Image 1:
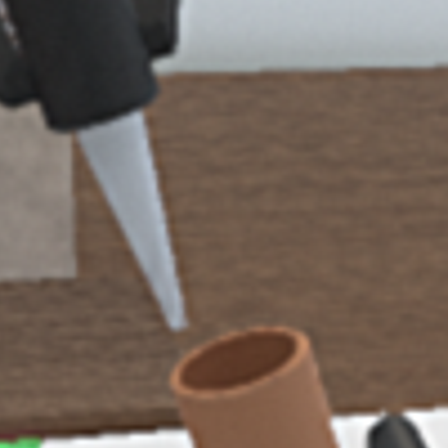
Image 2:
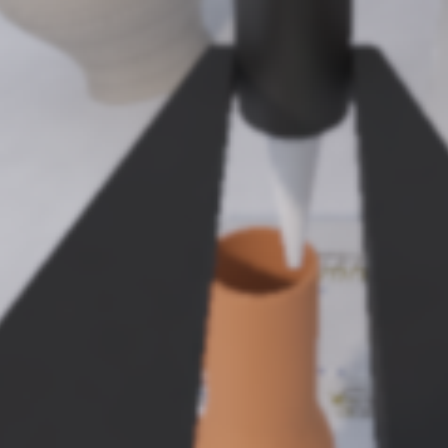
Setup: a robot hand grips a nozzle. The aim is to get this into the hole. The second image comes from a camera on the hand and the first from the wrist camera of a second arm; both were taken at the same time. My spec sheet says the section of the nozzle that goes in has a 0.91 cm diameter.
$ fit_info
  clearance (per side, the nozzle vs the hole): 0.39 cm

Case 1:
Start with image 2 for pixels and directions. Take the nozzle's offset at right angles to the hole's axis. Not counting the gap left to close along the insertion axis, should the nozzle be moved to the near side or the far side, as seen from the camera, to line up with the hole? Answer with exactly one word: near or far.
far
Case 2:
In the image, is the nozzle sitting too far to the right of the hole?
Yes
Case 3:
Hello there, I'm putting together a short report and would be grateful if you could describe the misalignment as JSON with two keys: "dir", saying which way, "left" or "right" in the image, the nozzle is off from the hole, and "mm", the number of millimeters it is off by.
{"dir": "right", "mm": 5.4}
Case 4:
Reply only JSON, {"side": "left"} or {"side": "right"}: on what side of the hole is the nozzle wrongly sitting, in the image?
{"side": "right"}
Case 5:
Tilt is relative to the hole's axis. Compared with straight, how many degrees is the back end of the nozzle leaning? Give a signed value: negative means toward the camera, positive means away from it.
-6°
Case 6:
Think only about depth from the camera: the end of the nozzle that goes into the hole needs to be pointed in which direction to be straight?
Toward the camera
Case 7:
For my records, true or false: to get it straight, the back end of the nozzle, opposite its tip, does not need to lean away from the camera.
False
